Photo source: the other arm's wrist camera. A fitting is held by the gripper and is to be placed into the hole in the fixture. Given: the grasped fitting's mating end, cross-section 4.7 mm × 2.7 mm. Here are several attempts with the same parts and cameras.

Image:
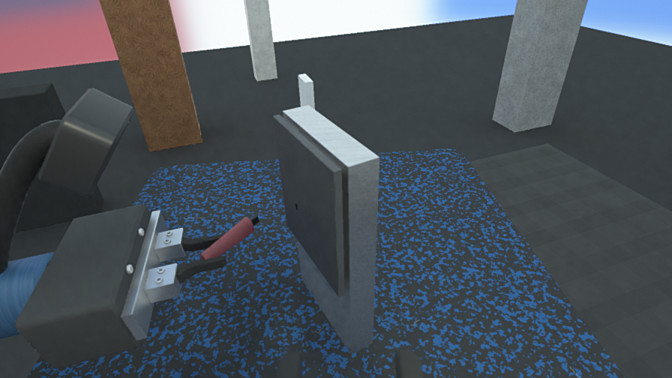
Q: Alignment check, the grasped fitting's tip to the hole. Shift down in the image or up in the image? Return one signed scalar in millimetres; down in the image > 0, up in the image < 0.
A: 1
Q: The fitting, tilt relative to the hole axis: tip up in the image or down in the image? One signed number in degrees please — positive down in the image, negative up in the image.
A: -17.0
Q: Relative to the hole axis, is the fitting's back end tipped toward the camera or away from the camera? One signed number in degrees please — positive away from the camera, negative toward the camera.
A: -20.7
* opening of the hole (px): (296,206)

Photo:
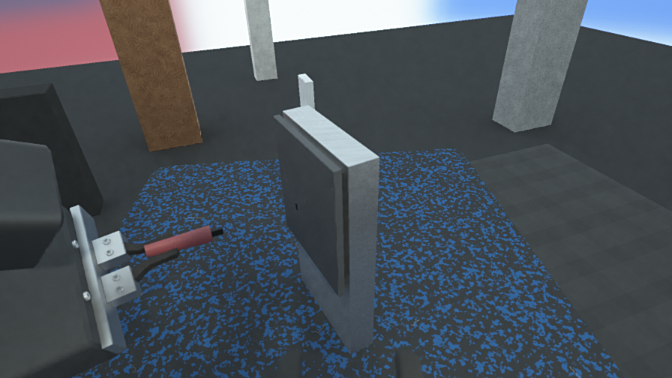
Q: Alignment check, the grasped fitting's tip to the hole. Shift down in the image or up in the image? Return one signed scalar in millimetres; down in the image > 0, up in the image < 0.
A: 1
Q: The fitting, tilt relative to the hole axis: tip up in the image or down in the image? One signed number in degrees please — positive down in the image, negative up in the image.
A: 3.1
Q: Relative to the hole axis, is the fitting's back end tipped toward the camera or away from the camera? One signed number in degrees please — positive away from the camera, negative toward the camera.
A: -1.2
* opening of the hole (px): (296,206)

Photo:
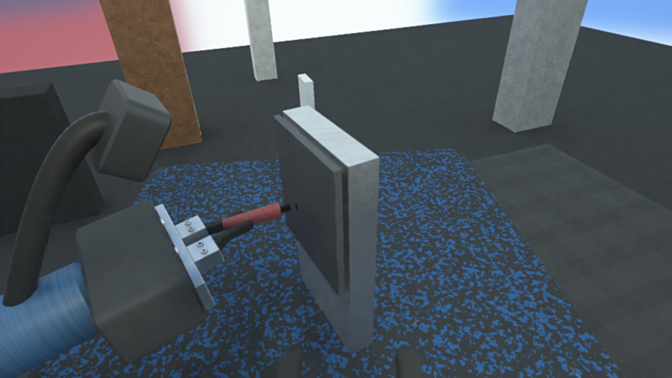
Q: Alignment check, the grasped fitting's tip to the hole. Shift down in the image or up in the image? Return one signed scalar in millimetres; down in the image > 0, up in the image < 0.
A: 1
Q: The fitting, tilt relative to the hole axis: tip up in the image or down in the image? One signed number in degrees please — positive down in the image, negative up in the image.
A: 3.4
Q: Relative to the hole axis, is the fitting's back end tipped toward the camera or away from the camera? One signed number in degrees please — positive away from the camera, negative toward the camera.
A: 4.5
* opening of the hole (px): (296,206)
